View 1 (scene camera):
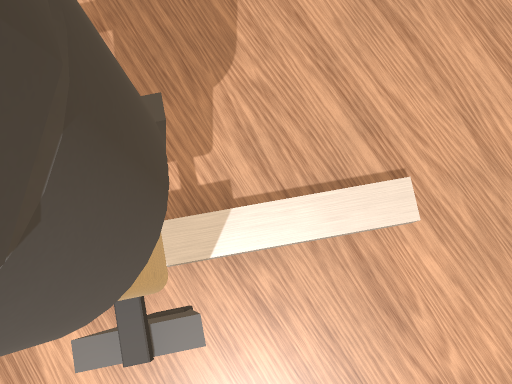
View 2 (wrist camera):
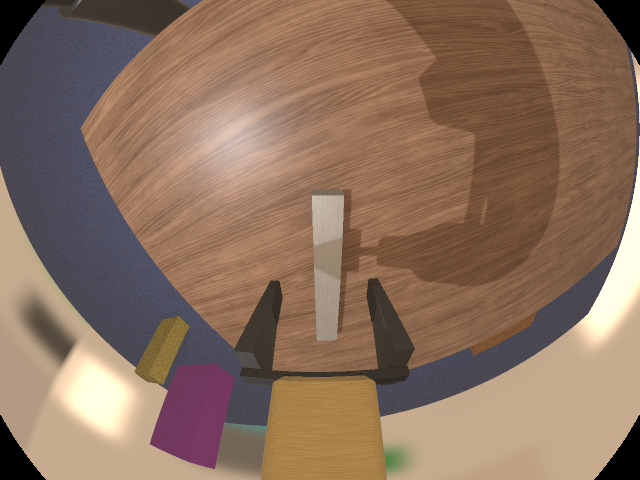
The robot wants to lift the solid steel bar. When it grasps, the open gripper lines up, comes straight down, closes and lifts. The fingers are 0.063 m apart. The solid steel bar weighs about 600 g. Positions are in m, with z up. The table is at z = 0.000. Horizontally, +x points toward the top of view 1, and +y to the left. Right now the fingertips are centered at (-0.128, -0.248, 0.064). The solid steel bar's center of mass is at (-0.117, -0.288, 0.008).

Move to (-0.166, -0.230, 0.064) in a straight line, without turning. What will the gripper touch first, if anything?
Nothing
